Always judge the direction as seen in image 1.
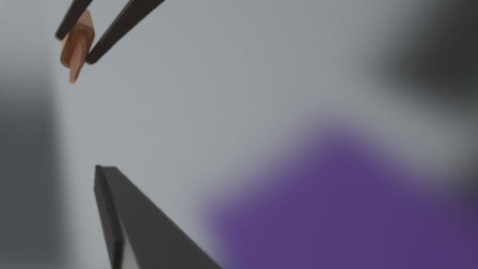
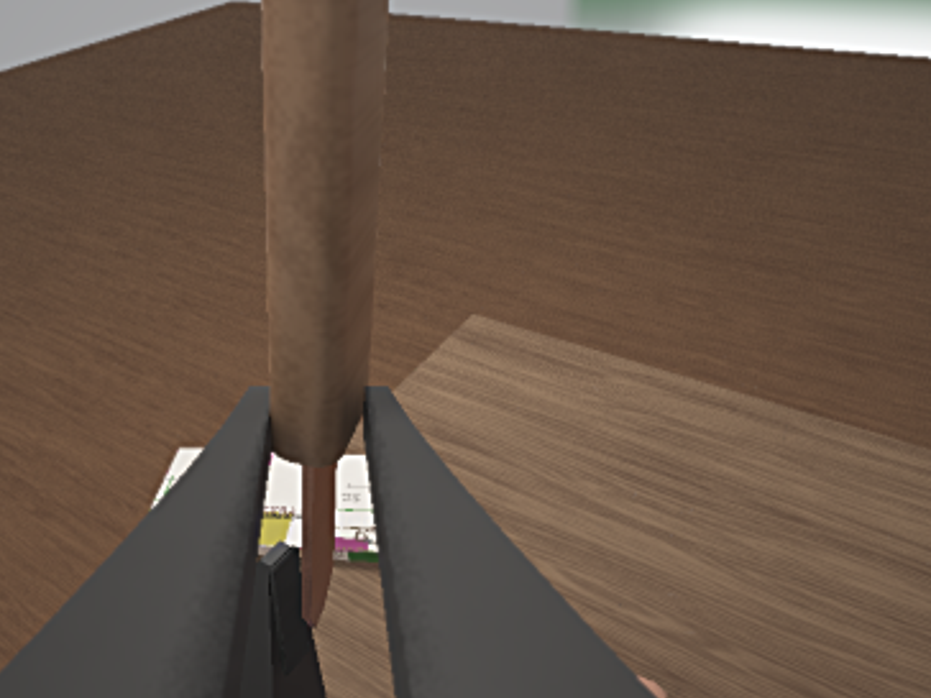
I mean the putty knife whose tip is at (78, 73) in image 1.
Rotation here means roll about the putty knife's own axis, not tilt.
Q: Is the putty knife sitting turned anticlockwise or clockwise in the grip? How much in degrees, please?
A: 19° anticlockwise
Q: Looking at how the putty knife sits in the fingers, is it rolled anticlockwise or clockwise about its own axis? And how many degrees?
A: 19° anticlockwise
